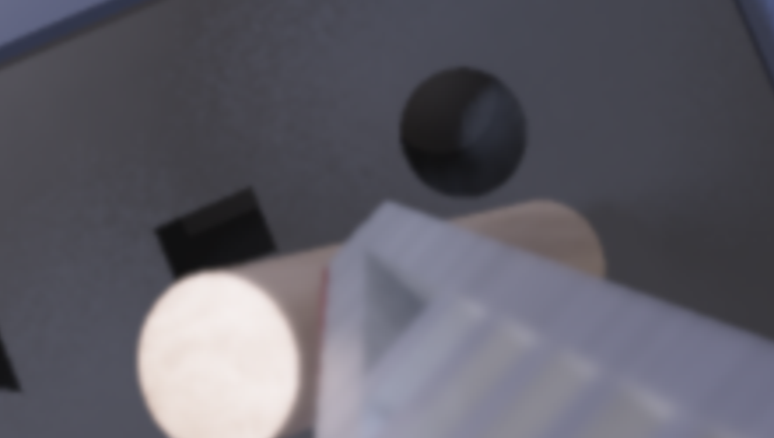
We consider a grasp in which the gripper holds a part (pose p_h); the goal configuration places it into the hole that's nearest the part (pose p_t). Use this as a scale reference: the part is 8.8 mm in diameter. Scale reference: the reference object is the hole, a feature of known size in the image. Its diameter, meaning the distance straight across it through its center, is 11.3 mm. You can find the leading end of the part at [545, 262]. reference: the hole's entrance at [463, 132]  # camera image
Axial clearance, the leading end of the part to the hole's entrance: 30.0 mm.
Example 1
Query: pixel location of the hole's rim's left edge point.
[399, 132]
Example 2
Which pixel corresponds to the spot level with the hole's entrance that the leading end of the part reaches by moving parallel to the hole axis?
[503, 195]
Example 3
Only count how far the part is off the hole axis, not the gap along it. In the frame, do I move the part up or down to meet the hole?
up
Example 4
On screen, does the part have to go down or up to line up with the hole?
Up
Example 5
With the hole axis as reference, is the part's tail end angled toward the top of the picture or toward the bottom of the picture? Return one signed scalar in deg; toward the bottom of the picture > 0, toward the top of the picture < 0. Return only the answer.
-5
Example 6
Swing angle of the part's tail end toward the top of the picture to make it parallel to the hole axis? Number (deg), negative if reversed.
-5
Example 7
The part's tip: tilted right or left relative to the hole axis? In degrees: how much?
right, 23°
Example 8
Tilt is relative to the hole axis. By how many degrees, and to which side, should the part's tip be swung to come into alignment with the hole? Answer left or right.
23 degrees, left
